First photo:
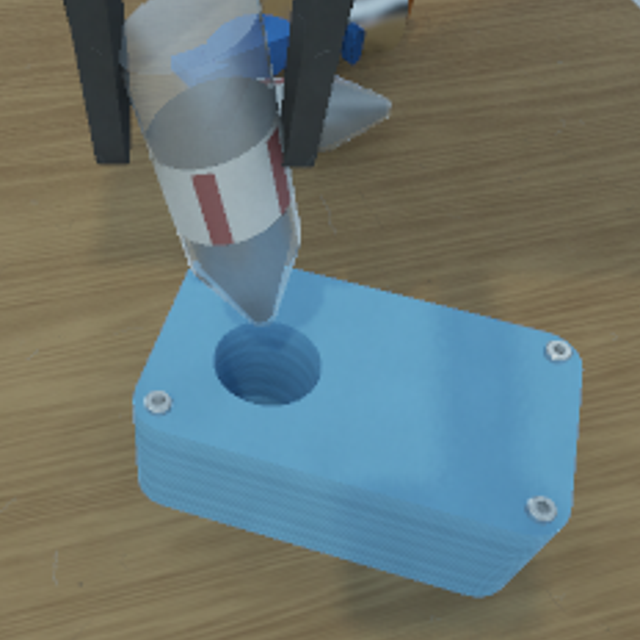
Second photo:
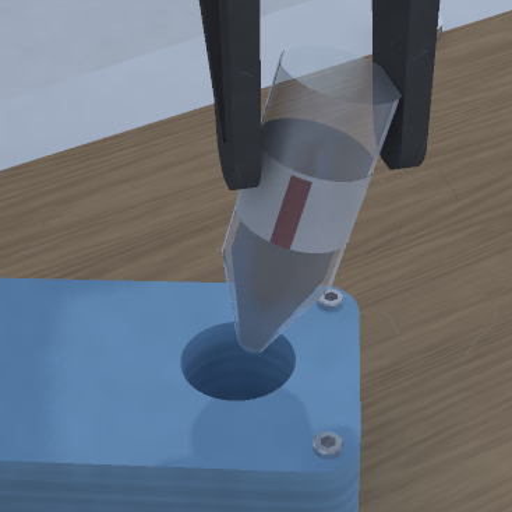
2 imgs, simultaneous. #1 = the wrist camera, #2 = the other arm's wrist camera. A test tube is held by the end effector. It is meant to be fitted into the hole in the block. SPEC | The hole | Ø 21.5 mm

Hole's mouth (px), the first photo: (267, 362)
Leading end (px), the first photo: (262, 316)
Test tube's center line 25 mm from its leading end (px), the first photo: (234, 210)
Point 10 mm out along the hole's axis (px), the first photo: (274, 326)
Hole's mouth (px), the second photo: (237, 359)
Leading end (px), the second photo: (251, 344)
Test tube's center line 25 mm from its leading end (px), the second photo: (289, 229)
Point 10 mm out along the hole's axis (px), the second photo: (236, 318)
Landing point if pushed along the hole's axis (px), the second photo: (252, 375)
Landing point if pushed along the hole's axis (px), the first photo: (258, 343)
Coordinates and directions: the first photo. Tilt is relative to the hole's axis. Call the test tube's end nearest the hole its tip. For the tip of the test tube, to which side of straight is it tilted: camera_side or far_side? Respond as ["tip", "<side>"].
["tip", "far_side"]
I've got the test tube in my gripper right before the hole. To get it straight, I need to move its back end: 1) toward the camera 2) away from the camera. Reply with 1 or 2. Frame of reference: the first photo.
2
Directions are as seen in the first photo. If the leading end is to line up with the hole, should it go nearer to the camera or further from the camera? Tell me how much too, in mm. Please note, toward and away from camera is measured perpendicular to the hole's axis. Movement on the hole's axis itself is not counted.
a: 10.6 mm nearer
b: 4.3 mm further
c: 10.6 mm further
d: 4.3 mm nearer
d
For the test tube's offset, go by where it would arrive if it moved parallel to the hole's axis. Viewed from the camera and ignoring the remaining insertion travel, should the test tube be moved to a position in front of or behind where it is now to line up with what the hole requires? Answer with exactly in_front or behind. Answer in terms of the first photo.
in_front
